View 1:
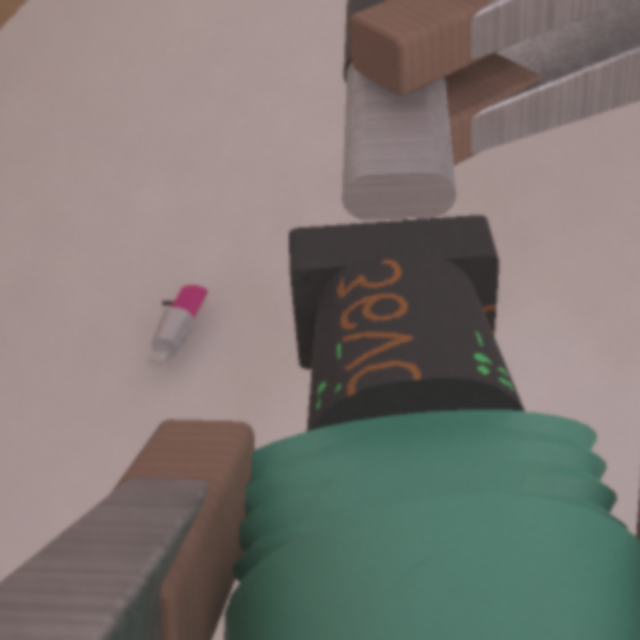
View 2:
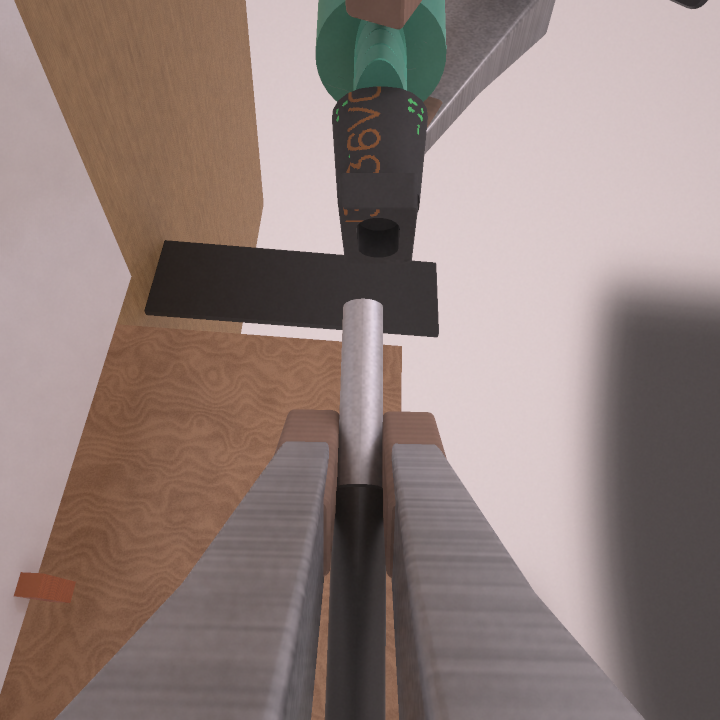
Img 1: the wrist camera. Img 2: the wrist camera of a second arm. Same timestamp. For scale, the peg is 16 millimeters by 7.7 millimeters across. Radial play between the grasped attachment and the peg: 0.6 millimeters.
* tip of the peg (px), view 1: [399, 197]
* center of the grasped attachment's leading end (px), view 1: [389, 270]
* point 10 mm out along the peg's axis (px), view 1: [400, 241]
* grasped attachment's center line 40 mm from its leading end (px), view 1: [431, 537]
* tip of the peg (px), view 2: [362, 317]
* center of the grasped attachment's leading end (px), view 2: [378, 239]
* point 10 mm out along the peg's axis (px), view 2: [363, 273]
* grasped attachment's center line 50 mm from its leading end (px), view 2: [380, 54]
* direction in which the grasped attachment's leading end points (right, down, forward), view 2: [-0.02, 0.95, -0.30]
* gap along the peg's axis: 19 mm
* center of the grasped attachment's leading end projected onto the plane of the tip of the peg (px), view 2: [377, 320]
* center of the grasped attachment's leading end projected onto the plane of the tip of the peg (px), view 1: [388, 180]

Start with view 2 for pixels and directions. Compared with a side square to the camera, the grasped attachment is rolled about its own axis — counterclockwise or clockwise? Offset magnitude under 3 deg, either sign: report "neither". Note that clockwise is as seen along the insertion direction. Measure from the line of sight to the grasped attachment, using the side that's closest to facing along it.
neither

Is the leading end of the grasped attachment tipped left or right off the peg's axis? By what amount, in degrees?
0 deg

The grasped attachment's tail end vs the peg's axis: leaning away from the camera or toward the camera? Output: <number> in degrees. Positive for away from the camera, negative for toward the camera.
-5

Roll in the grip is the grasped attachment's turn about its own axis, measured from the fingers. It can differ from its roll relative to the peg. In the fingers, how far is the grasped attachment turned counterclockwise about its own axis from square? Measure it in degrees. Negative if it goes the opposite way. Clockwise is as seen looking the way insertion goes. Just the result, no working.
0

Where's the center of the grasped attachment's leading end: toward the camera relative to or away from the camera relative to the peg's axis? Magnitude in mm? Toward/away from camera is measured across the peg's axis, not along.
away, 1 mm

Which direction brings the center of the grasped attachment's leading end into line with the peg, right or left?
left

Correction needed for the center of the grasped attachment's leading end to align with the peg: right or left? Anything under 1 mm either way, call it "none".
left
